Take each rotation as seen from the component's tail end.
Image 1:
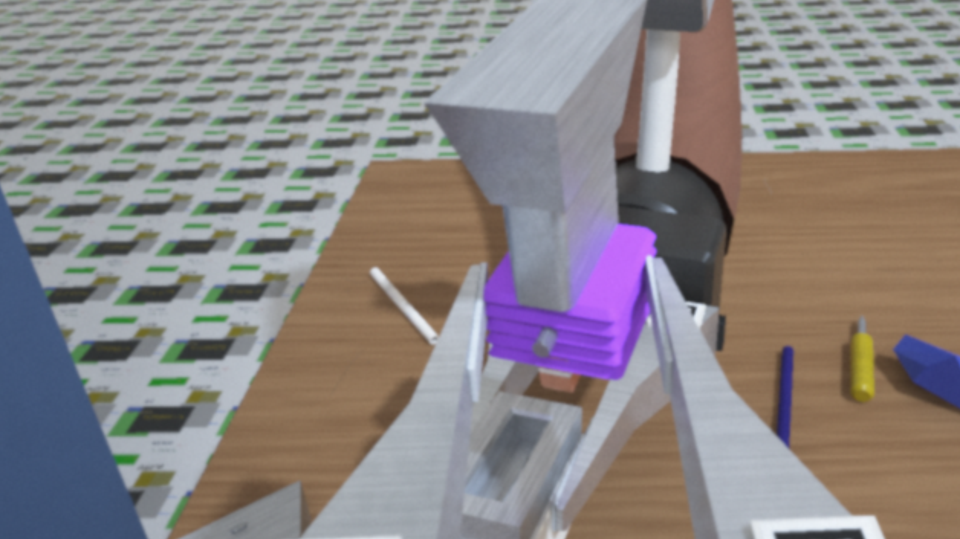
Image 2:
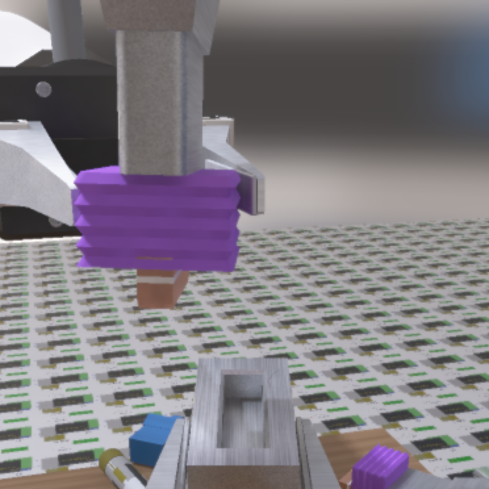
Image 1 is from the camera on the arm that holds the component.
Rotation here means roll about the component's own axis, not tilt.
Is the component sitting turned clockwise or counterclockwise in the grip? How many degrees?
21° clockwise

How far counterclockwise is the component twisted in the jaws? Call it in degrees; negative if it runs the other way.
-21
